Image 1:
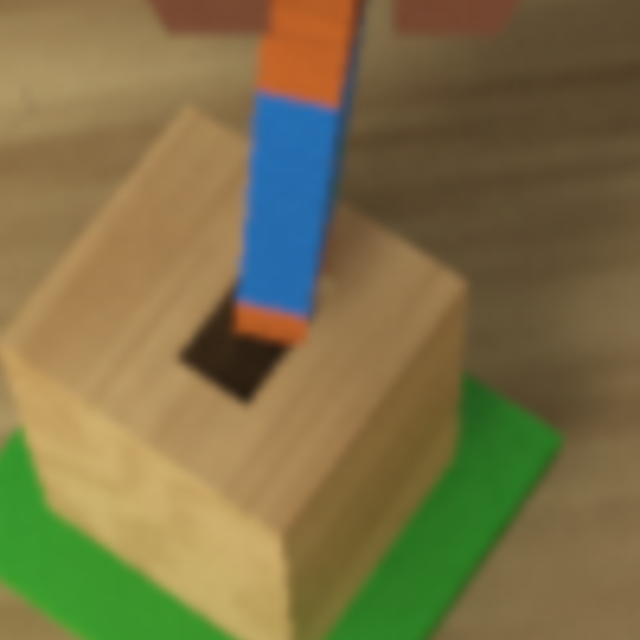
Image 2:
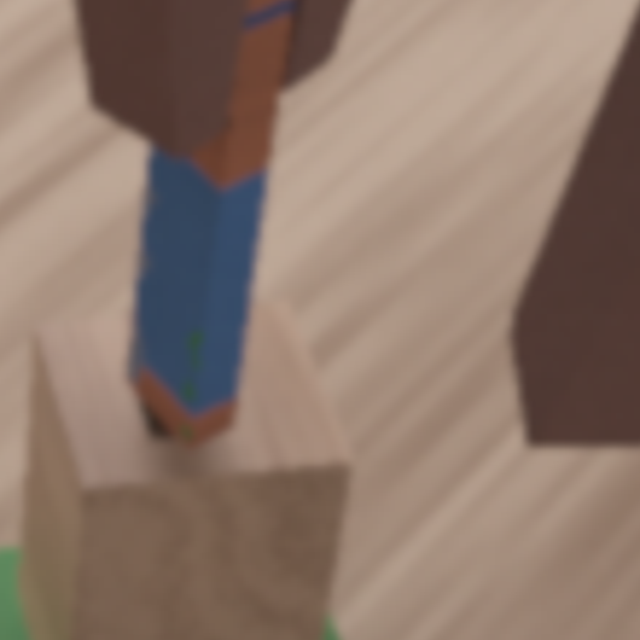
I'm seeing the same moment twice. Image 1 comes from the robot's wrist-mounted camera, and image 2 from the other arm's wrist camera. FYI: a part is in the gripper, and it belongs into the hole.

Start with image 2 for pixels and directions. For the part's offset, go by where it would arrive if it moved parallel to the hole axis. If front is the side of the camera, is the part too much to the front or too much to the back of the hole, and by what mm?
Too much to the front, 3.1 mm.
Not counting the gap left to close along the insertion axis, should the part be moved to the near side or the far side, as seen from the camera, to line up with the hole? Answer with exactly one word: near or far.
far
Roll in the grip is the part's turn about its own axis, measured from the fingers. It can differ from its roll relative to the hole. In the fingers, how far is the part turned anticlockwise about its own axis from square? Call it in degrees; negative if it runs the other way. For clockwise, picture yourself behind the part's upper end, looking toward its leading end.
-12
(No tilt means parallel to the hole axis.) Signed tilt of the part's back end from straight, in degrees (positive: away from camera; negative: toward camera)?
-6°
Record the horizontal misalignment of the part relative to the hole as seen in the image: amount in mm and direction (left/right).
0.9 mm right
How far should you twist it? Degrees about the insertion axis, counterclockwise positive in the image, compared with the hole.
-23
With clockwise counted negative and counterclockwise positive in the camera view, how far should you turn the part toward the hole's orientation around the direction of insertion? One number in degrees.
-23°
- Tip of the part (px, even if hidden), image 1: (284, 279)
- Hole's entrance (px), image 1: (257, 321)
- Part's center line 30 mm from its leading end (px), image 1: (312, 51)
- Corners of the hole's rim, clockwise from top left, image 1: (267, 238), (340, 284), (247, 408), (173, 359)
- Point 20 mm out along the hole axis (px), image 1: (245, 200)
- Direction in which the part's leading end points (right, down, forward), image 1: [-0.07, 0.54, 0.84]
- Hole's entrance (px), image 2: (170, 395)
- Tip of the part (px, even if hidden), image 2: (179, 408)
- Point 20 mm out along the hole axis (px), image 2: (189, 221)
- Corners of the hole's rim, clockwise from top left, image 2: (123, 359), (189, 352), (218, 433), (150, 440)
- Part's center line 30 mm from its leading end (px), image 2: (207, 163)
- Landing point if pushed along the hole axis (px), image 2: (177, 419)
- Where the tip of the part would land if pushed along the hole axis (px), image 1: (285, 286)
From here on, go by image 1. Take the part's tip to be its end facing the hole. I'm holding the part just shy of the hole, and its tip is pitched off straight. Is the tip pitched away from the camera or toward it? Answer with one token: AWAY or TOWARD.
TOWARD
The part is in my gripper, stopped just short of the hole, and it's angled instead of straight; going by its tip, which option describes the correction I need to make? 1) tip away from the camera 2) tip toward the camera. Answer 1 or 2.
1
